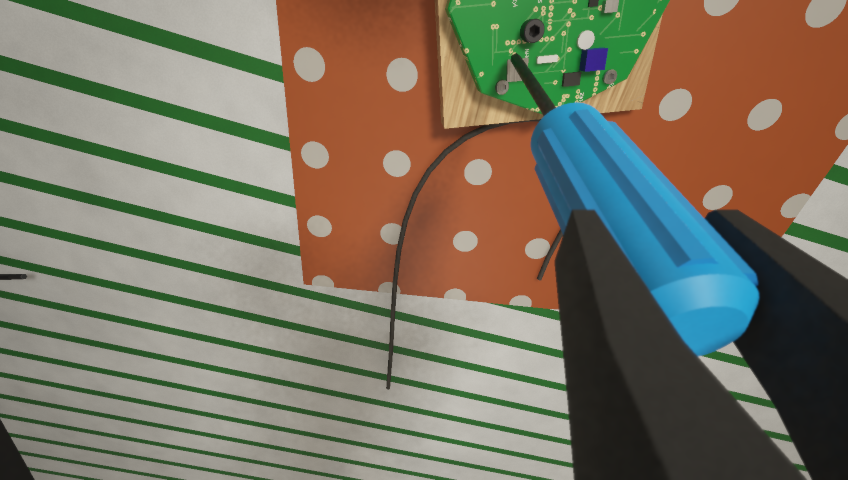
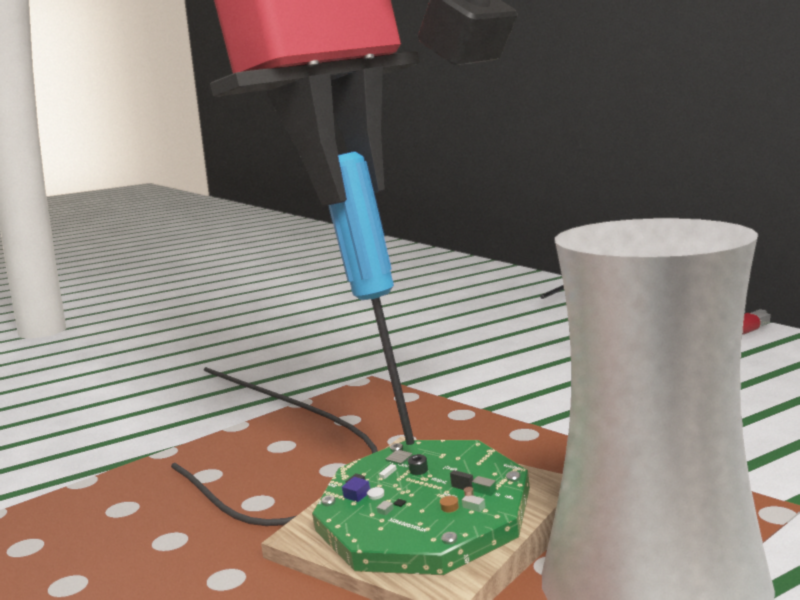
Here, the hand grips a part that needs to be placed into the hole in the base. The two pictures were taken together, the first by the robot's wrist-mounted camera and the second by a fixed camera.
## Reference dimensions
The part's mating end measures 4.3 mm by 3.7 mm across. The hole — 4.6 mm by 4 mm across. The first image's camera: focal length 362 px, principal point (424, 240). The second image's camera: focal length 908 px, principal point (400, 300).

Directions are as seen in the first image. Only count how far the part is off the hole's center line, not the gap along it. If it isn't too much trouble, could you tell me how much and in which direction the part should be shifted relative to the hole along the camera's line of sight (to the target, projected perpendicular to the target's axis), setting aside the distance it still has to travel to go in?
6 mm away from the camera

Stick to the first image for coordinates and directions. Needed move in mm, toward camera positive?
-6 mm

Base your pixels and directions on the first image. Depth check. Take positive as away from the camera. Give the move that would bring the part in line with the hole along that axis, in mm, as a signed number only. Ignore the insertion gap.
+6

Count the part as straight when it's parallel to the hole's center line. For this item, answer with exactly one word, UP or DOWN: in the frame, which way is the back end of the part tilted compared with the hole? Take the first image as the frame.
DOWN

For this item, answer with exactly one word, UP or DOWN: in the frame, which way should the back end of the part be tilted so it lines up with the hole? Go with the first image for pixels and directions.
UP

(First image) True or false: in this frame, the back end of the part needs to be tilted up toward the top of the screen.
True

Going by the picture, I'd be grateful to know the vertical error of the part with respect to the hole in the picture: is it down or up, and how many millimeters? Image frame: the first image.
Down, 11 mm

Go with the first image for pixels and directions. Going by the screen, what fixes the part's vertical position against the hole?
Bring it higher

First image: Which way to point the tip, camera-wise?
Toward the camera.

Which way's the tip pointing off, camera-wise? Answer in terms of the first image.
Away from the camera.

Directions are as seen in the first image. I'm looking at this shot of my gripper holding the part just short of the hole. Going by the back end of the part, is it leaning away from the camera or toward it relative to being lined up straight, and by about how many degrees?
Toward the camera, 2.8°
